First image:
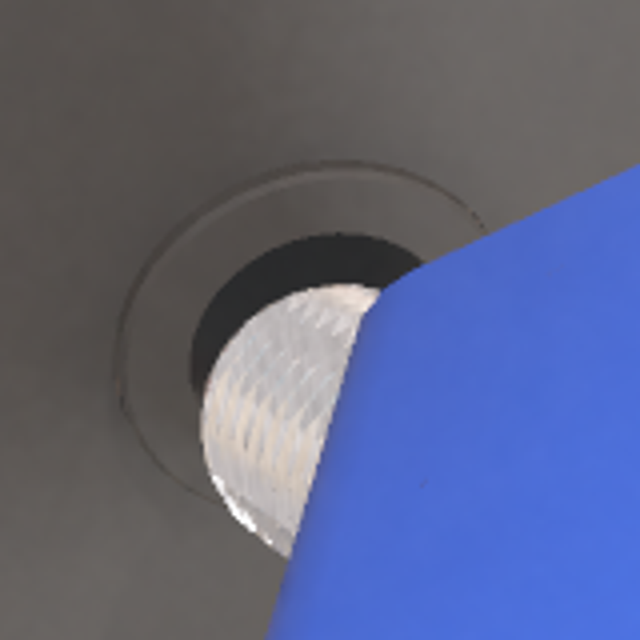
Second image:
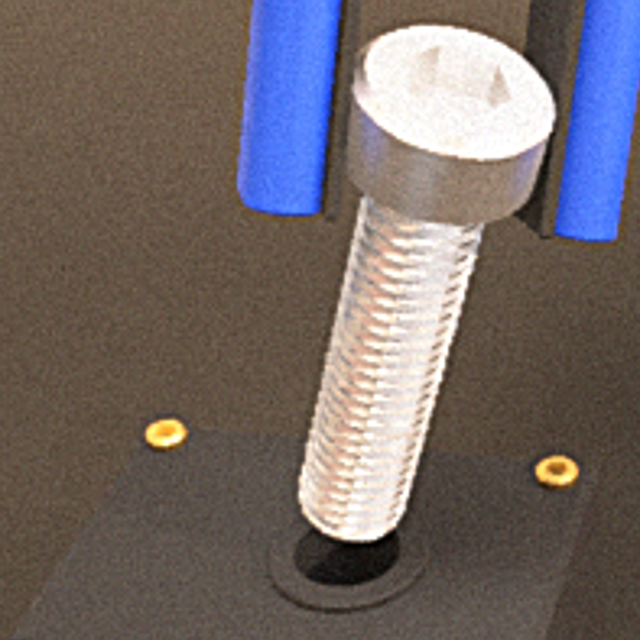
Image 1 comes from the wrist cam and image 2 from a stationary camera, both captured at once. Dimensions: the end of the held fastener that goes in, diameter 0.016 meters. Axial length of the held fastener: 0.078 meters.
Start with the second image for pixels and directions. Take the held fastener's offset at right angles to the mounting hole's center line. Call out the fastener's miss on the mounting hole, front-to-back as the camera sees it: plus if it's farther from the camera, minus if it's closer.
+1.3 mm
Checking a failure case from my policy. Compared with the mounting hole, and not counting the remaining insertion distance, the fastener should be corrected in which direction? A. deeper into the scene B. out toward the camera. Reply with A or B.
B
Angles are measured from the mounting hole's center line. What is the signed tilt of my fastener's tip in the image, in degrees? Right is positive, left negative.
-14.2°
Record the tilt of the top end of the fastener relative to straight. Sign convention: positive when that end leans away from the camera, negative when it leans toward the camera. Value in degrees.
-12.7°
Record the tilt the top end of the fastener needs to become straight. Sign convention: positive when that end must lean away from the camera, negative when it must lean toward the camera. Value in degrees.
12.7°
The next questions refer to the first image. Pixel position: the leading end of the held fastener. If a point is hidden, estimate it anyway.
(329, 414)
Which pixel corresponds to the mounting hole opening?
(325, 351)
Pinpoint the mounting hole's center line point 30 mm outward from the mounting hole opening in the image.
(468, 631)
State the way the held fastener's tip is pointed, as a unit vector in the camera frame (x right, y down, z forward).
[-0.52, -0.16, 0.84]
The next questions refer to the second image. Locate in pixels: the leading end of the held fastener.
(350, 502)
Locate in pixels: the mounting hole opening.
(347, 551)
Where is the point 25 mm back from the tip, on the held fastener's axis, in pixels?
(379, 386)
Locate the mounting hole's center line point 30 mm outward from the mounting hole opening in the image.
(324, 388)
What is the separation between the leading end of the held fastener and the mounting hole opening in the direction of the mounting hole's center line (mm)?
8.1
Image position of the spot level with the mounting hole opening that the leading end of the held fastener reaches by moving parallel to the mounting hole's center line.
(355, 544)
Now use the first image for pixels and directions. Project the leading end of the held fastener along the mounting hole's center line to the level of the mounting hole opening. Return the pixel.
(295, 346)
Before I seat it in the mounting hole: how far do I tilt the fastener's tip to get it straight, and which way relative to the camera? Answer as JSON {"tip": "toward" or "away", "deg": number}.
{"tip": "toward", "deg": 15.5}
